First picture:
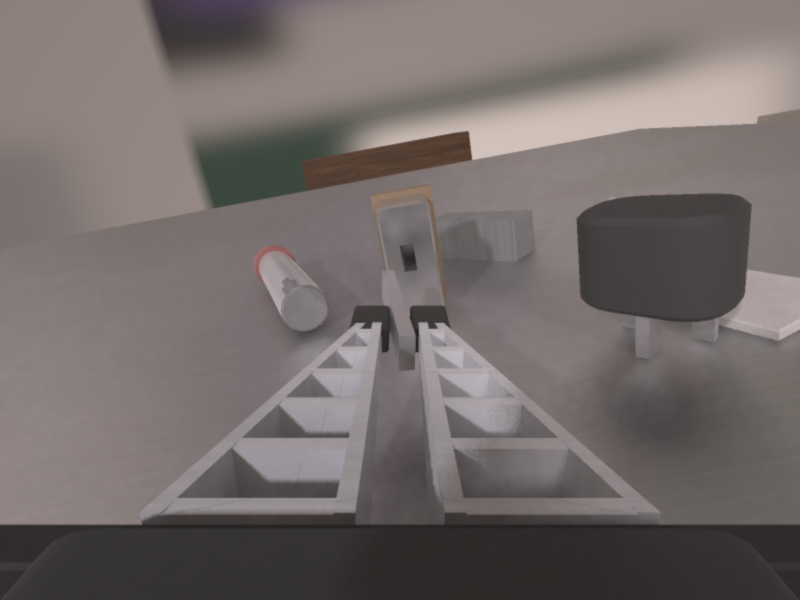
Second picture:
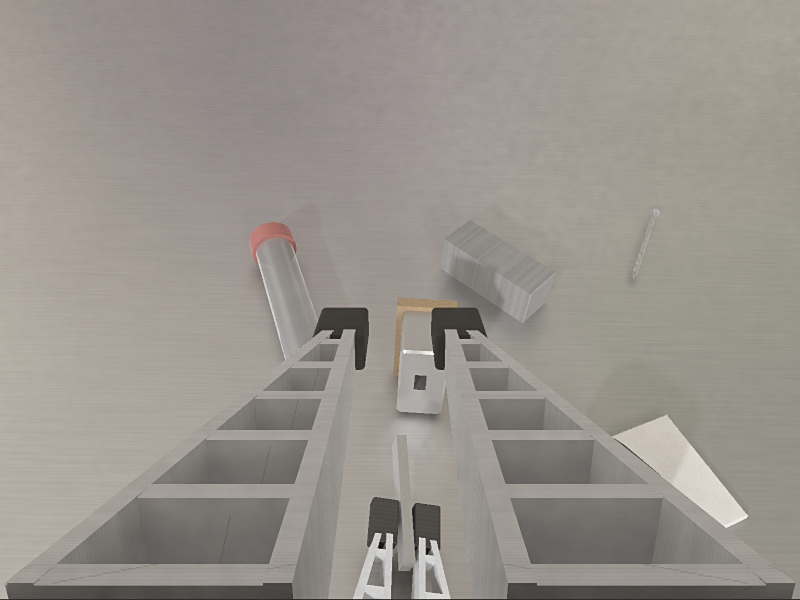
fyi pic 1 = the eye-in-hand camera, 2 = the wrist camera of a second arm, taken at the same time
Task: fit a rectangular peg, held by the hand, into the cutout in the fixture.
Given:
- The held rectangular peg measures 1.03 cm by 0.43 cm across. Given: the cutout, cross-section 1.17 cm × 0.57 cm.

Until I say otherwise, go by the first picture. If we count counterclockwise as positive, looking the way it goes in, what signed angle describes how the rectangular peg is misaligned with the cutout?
-10°
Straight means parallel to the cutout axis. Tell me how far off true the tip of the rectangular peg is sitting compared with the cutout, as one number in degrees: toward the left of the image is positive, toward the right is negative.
7°
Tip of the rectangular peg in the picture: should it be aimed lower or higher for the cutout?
lower
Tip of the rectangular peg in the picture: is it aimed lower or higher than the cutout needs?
higher
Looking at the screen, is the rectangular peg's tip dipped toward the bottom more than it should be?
No
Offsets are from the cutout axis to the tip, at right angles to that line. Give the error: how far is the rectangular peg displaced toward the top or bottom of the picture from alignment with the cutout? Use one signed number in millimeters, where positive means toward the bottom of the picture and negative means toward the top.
+1.9 mm
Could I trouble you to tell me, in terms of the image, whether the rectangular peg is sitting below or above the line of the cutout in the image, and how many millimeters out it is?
Below, 1.9 mm
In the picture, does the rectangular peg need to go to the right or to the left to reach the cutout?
It needs to go to the right.
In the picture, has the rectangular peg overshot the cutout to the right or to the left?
It has overshot to the left.
